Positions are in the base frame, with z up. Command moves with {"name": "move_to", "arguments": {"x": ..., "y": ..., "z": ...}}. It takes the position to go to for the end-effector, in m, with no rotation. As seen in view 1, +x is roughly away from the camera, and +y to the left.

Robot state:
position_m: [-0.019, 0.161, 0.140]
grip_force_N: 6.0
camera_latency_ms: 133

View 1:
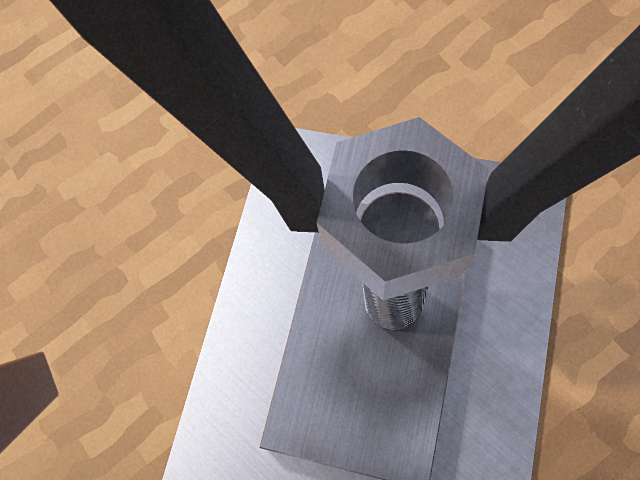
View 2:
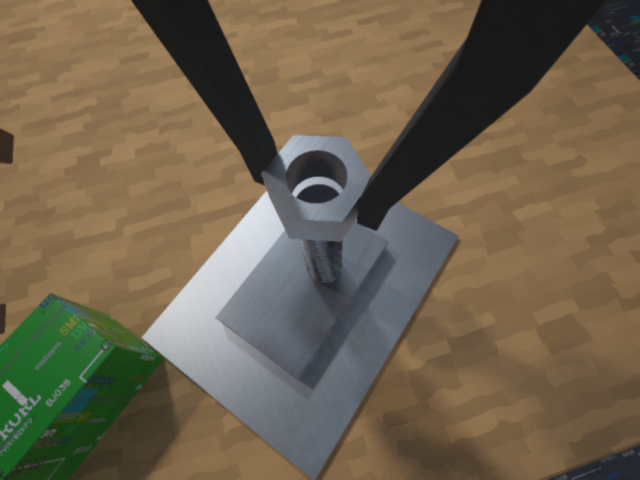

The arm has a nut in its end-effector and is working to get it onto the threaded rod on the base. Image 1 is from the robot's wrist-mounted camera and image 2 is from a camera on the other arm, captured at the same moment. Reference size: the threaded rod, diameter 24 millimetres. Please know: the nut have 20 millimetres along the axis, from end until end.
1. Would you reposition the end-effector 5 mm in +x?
{"name": "move_to", "arguments": {"x": -0.014, "y": 0.161, "z": 0.140}}
